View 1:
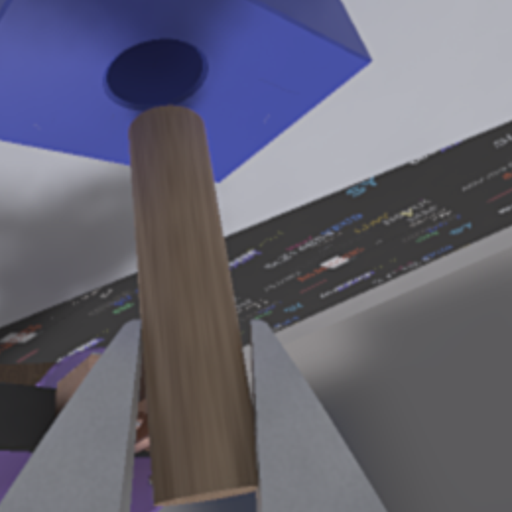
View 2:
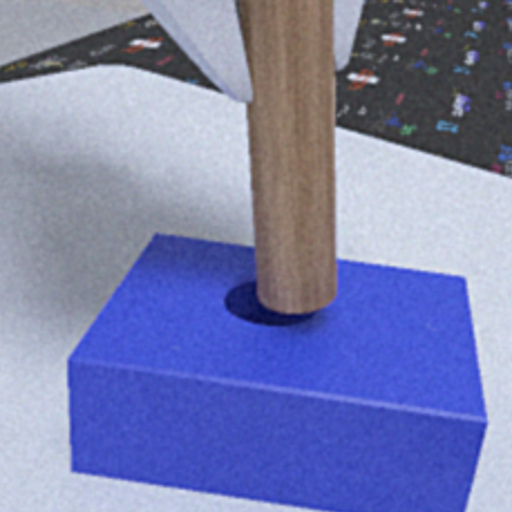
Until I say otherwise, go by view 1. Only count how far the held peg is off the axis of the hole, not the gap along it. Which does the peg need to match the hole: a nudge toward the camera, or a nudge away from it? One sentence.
It needs a nudge toward the camera.
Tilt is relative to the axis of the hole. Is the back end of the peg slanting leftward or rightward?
It slants leftward.
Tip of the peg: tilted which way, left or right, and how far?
6° to the right
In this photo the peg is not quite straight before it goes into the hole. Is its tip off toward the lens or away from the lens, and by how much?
Away from the lens, 5°
